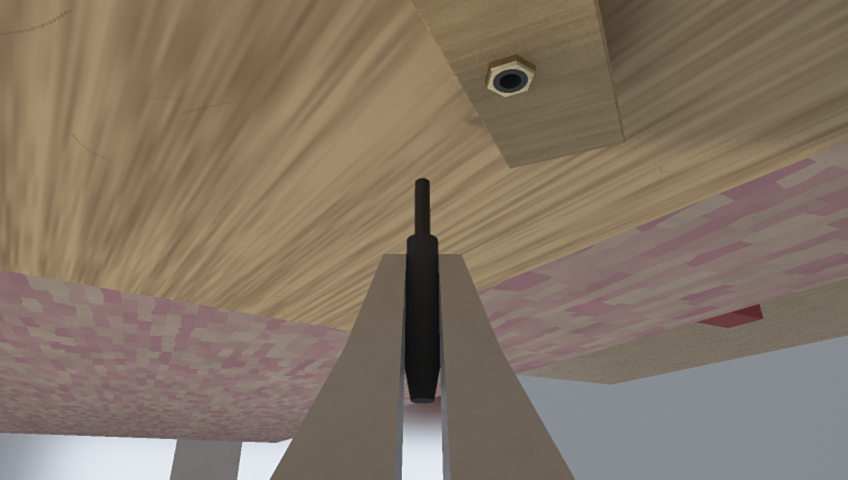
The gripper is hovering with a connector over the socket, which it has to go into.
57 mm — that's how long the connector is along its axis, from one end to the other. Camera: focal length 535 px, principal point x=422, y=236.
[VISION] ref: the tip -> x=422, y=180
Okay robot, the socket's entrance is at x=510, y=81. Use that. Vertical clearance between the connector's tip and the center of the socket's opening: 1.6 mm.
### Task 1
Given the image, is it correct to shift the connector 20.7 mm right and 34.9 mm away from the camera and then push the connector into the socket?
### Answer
No. That move goes the wrong way. Swing the connector's back end 4.3° away from the camera, pivoting on its tip. Move the connector 20.7 mm right and 34.9 mm towards the camera. Then guide it straight in.
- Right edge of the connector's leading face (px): x=427, y=180
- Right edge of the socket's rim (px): x=521, y=80
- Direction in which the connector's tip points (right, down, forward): [0.00, -0.87, 0.49]
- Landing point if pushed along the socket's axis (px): x=422, y=175
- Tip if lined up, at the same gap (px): x=510, y=87
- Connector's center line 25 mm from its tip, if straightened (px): x=421, y=269
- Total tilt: 4.3°
